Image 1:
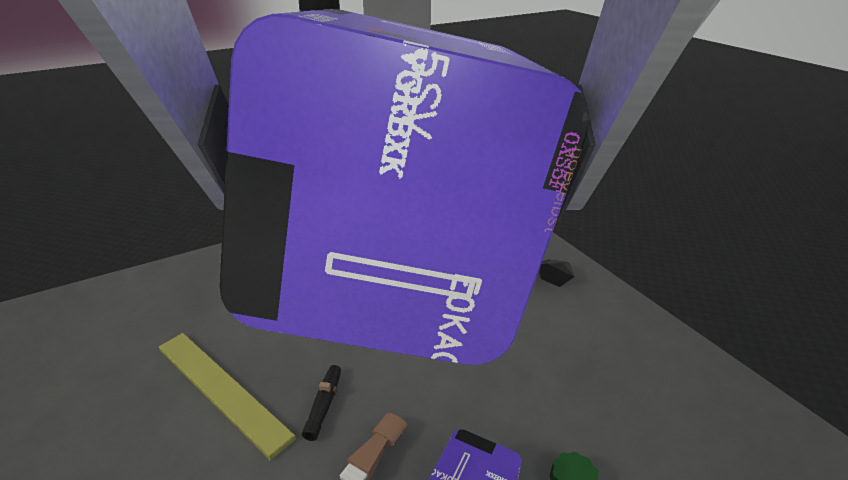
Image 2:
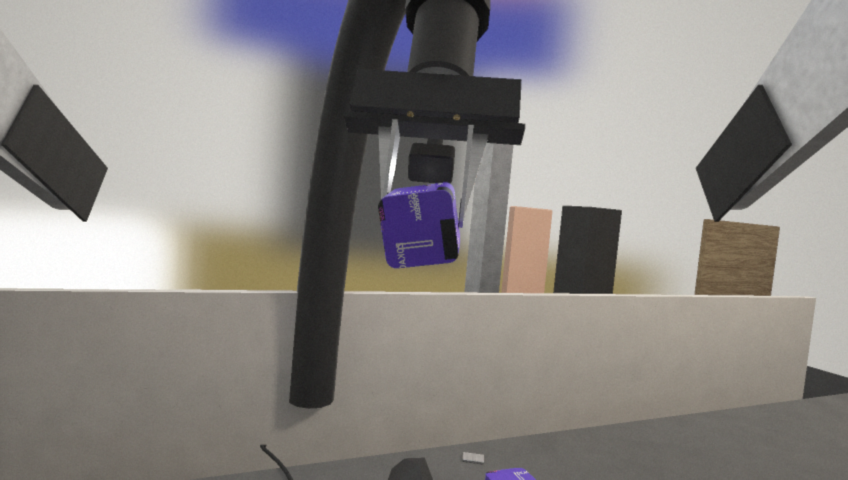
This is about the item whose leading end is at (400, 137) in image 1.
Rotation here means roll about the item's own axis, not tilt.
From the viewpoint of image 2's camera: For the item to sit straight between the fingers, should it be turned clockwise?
yes
